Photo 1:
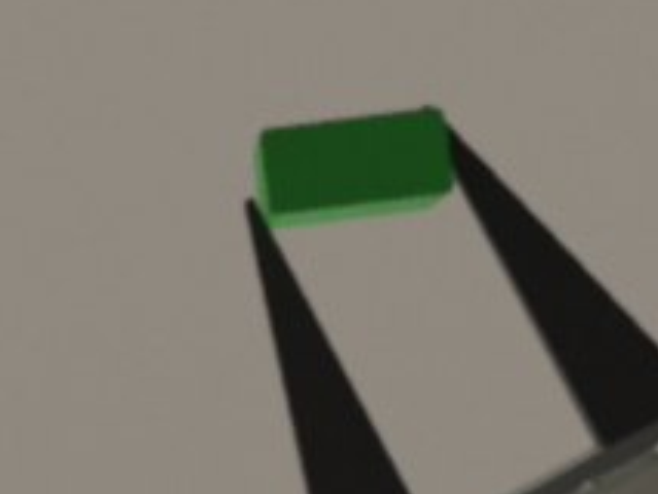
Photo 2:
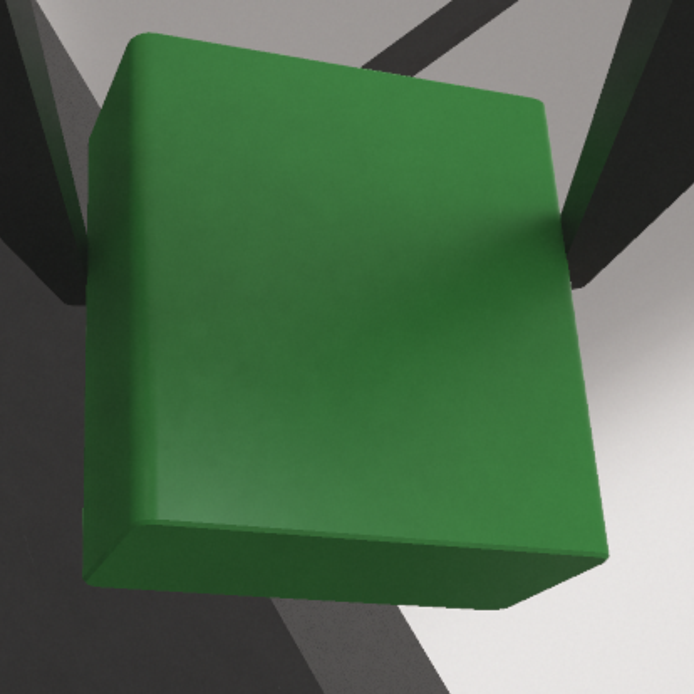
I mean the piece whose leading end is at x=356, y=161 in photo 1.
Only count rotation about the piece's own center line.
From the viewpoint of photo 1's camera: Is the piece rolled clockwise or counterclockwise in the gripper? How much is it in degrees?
Clockwise, 20°
